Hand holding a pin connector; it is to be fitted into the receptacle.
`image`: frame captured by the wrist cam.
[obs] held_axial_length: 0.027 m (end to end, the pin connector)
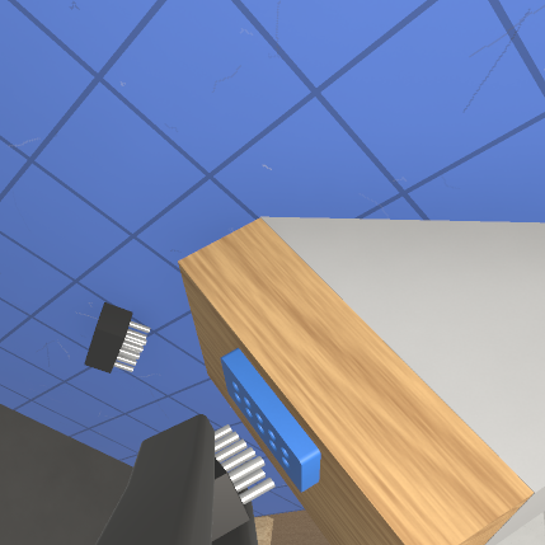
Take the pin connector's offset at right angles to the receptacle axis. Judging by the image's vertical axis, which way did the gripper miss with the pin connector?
Down
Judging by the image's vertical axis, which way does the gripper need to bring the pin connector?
Up
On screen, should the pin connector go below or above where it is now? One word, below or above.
above
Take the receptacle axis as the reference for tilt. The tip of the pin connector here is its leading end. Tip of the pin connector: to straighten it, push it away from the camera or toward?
Away
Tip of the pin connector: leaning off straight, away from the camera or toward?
Toward
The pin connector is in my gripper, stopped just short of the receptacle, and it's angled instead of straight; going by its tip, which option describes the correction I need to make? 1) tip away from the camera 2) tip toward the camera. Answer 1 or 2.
1
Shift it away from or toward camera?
Away
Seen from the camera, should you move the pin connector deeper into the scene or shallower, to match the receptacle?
Deeper
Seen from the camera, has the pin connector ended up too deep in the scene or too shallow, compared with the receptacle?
Too shallow
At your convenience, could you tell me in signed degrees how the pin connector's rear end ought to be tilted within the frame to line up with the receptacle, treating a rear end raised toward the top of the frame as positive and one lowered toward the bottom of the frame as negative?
-2°
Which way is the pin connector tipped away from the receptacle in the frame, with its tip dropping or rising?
dropping
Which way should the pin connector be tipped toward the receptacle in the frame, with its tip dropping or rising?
rising
